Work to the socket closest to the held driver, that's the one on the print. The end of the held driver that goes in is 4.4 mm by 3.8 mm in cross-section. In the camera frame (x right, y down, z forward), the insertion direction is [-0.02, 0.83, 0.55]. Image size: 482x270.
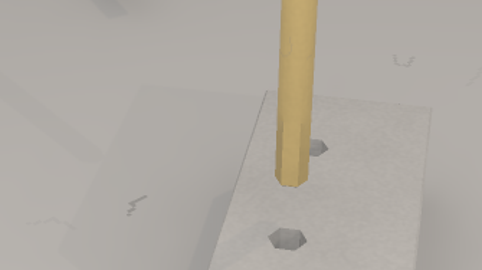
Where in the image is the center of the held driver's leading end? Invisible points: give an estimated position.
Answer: (291, 179)
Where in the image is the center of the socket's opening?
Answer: (287, 239)
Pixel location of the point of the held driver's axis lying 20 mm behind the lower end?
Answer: (297, 46)
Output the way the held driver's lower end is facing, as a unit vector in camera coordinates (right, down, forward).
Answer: [-0.02, 0.83, 0.55]
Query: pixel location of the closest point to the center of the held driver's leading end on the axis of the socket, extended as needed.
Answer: (289, 201)
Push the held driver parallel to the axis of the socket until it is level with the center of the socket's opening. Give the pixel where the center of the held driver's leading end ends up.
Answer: (289, 216)
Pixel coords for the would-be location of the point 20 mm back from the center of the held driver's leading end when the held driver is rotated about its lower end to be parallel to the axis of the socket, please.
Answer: (297, 46)
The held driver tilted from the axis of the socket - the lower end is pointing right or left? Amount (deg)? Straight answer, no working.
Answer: 0.0 deg
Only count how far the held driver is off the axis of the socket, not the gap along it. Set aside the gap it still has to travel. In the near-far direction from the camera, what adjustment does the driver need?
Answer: Move it nearer the camera.
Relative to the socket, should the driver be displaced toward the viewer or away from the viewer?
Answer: Toward the viewer
